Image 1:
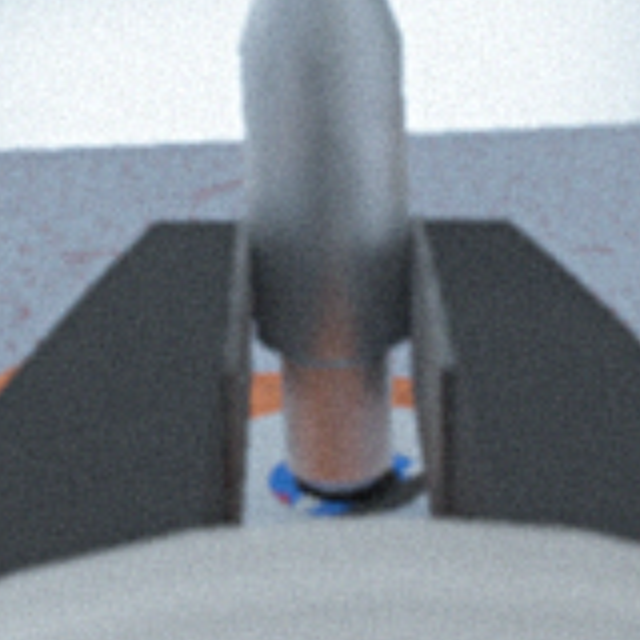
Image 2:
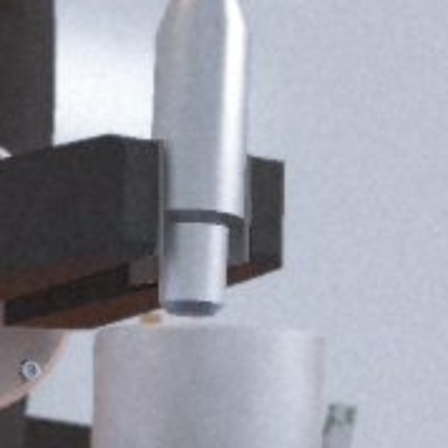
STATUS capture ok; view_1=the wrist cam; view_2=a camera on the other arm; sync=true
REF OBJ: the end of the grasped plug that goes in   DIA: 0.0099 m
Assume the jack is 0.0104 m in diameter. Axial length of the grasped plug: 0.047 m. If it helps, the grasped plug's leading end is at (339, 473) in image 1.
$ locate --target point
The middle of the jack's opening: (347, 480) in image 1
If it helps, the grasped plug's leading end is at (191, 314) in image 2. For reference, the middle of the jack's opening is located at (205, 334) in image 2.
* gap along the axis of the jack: 3 mm
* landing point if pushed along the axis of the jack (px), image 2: (190, 336)
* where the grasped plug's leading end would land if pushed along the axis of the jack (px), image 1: (340, 505)
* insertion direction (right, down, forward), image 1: [0.04, 0.95, 0.31]
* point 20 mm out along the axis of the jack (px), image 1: (344, 282)
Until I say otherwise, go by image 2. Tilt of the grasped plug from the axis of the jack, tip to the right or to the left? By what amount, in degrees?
1.2 degrees left
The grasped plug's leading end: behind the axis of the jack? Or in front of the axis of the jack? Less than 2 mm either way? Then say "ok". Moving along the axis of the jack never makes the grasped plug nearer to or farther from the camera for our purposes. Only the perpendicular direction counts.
behind
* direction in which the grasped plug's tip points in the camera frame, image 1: [0.06, 0.95, 0.31]
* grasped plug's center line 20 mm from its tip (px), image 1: (330, 267)
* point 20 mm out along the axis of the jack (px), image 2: (208, 193)
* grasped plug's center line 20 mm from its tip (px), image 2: (197, 177)
